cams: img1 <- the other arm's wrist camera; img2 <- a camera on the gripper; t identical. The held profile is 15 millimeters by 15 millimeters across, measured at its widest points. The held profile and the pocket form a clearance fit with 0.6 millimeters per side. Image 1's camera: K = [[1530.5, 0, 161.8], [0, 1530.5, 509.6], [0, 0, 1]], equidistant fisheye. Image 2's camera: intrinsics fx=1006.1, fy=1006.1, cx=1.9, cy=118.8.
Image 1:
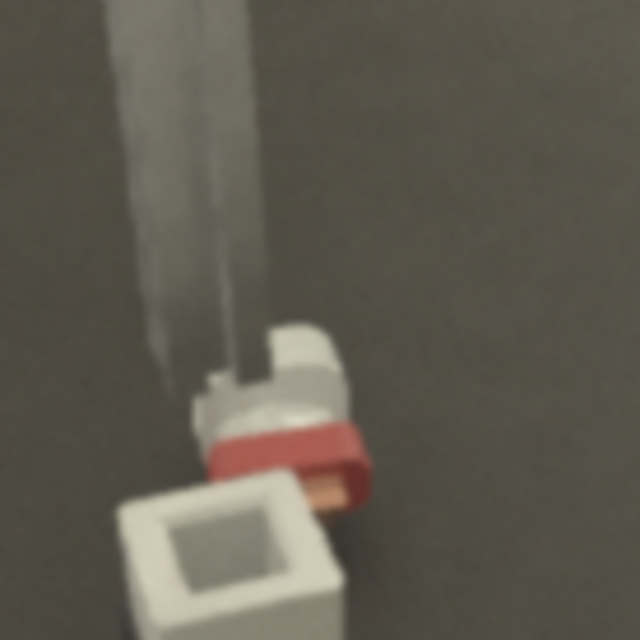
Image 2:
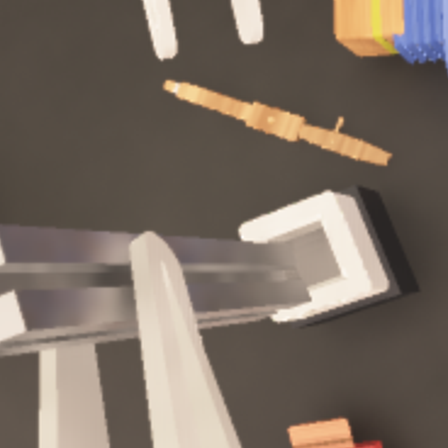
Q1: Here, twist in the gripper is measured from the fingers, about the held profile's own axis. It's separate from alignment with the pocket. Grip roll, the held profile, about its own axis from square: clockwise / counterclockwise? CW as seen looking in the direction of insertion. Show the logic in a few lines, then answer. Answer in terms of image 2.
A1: Across its leading end, its midline runs from (262,254) to (284,310)
Square in the fingers, that would run from (257,257) to (290,308)
So it's rolled about 12° clockwise
Answer: clockwise
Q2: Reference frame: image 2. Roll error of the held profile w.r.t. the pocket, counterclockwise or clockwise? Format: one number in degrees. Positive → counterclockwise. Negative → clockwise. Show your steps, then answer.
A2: Across its leading end, its midline runs from (262,254) to (284,310)
Matched to the pocket, that would run from (262,254) to (284,311)
So it's rolled about 1° counterclockwise
Answer: 1
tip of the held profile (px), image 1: (211,363)
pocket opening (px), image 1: (226,543)
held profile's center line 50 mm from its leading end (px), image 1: (179,51)
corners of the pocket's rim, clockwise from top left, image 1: (164,522), (262,499), (291,565), (188,589)
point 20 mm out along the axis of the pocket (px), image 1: (216,443)
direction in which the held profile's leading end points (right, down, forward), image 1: [0.10, 0.75, 0.65]
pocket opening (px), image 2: (302,256)
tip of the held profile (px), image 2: (273,282)
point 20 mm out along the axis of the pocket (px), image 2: (281,256)
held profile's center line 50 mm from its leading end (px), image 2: (202,285)
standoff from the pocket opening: 29.8 mm
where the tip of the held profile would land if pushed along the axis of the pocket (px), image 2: (305,281)
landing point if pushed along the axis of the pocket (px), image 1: (225,514)
